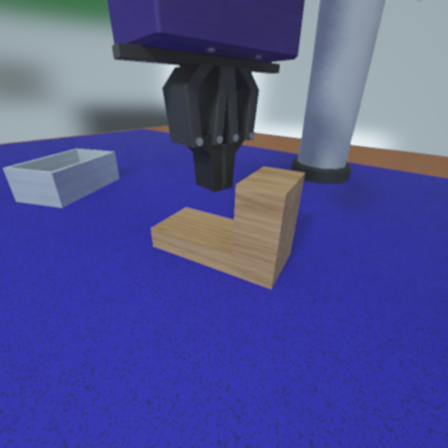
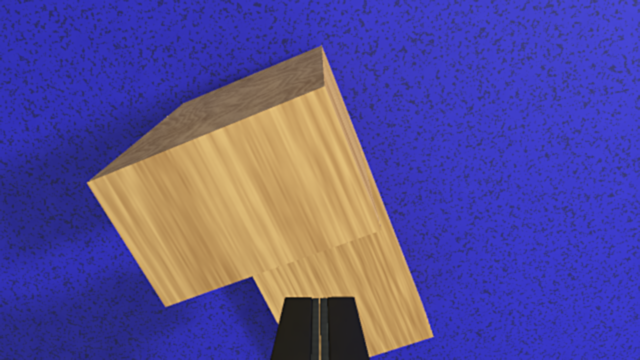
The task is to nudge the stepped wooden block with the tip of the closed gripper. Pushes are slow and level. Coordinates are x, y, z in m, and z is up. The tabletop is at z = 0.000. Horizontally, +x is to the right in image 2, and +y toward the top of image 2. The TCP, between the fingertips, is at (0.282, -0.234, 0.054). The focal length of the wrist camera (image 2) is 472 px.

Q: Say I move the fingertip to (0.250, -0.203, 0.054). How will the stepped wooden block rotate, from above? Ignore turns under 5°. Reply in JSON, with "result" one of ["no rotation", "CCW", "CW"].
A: {"result": "CW"}

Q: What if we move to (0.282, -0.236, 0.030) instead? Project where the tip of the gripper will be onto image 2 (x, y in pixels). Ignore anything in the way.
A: (319, 286)
